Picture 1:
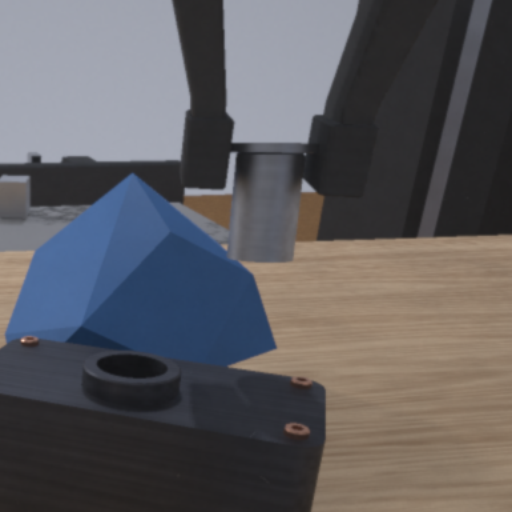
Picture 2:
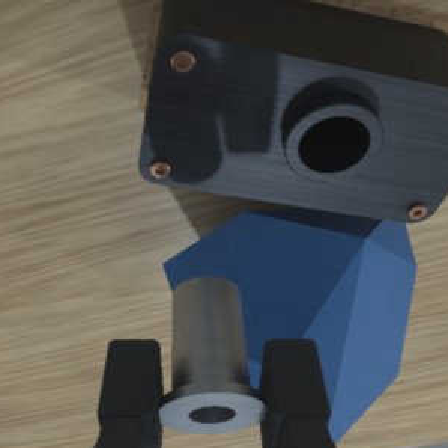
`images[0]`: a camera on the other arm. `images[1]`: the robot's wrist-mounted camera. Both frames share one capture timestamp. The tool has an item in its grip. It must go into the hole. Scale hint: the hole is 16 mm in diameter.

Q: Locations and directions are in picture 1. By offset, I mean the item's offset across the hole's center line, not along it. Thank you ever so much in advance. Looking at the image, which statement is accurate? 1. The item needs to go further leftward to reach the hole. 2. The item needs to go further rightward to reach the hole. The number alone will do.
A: 1
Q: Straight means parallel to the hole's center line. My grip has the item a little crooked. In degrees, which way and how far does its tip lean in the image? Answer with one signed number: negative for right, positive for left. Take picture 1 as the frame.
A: -2.2°
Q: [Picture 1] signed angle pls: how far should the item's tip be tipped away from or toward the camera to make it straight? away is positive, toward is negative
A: +3.2°
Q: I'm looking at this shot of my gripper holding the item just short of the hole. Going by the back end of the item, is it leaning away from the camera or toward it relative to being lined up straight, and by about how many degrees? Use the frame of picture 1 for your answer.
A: Away from the camera, 3.2°
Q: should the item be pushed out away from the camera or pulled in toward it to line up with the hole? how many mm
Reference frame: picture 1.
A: pulled in toward the camera, 29 mm
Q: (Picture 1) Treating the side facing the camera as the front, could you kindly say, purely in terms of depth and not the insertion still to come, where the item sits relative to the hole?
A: Behind it
